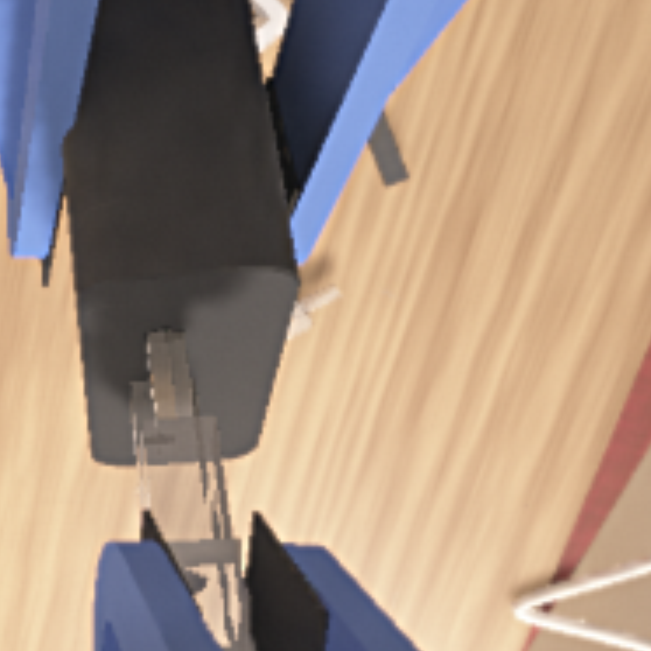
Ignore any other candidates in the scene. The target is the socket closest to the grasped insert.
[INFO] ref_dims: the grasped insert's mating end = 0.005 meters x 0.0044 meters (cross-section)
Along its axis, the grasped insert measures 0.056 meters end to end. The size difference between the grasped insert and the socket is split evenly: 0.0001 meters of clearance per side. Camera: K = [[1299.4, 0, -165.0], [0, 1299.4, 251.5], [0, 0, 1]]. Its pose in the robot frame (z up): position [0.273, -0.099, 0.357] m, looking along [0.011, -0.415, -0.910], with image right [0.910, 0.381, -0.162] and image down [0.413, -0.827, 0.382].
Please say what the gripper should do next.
It's lined up and straight, so slide it straight in.
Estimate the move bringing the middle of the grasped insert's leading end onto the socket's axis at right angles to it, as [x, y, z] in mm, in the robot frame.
[0.0, 0.0, 0.0]
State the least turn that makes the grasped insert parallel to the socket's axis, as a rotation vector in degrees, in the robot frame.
[0, 0, 0]
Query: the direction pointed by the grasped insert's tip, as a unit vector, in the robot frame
[-0.37, 0.55, -0.75]
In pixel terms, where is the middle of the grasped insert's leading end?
(164, 336)
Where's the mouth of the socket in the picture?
(164, 335)
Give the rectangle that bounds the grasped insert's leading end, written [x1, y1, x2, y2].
[146, 329, 183, 344]
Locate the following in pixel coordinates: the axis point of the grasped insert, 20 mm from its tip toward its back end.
(185, 496)
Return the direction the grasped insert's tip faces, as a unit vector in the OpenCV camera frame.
[0.00, -0.89, 0.46]
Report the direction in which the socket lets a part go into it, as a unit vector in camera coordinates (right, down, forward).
[0.00, -0.89, 0.45]
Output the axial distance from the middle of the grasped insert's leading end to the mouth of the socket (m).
0.0002 m
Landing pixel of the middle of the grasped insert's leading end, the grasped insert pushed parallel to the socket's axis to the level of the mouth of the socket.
(164, 335)
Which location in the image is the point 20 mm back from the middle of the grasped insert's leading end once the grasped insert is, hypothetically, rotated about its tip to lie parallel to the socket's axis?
(184, 496)
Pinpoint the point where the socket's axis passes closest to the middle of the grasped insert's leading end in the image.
(164, 336)
